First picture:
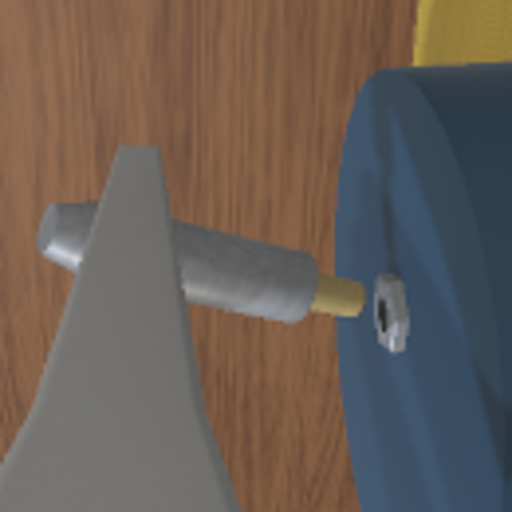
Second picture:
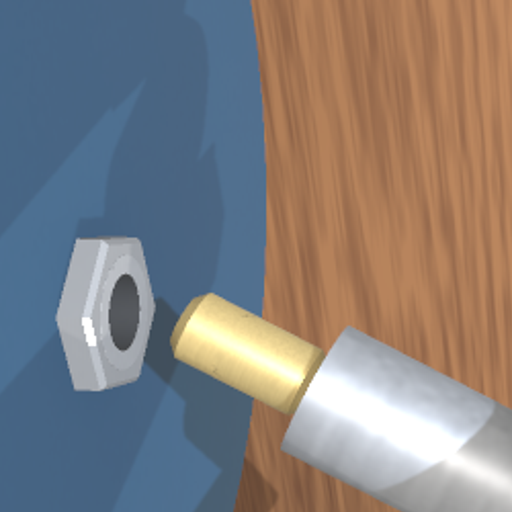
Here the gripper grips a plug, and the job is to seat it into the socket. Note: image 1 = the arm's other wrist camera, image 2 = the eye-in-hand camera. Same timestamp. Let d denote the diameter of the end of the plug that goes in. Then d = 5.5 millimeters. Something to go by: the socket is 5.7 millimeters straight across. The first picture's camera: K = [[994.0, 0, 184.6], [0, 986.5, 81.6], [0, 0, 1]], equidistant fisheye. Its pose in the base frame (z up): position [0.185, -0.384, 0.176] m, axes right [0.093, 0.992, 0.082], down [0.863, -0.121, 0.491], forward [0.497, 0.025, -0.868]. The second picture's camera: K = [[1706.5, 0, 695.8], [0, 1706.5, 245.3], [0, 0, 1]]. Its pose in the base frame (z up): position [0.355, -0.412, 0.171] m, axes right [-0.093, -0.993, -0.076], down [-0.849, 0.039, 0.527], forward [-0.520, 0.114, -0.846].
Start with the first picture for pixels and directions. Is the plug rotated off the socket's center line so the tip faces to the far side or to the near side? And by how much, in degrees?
24° to the far side

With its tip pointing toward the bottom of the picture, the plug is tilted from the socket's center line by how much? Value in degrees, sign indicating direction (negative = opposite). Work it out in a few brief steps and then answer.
Tip at (358, 300)
30 mm back along its center line: (180, 260)
If it were straight, that would be at (157, 316)
The difference has a component of 51.2 px toward the top of the picture
At about 7.01 px/mm, that's 51.2 / 7.01 = 7.3 mm
Its rear end leans asin(7.3 / 30) = 14° that way, so its tip points toward the bottom of the picture
So: +14

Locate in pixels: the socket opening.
(383, 313)

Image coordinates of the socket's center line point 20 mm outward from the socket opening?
(250, 325)

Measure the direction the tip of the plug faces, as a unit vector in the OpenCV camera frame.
[0.88, 0.28, 0.38]

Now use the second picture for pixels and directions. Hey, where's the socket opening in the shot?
(124, 312)

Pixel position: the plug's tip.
(183, 320)

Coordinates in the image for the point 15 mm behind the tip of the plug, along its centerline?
(363, 412)

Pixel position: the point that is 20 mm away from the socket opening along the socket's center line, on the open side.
(391, 320)

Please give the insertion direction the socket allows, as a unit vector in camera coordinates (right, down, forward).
[-1.00, -0.03, 0.07]

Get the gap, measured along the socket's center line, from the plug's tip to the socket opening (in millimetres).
3.6

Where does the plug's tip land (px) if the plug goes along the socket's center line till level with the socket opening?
(136, 318)

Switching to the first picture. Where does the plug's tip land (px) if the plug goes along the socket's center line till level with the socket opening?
(381, 298)

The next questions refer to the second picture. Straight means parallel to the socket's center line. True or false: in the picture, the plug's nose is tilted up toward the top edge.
True

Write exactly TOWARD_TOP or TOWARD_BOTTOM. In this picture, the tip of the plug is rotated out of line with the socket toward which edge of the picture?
TOWARD_TOP

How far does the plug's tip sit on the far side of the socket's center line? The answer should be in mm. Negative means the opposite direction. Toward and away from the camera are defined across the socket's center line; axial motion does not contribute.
+2.3

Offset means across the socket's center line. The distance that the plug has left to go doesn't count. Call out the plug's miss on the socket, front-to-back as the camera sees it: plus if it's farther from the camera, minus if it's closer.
+2.3 mm
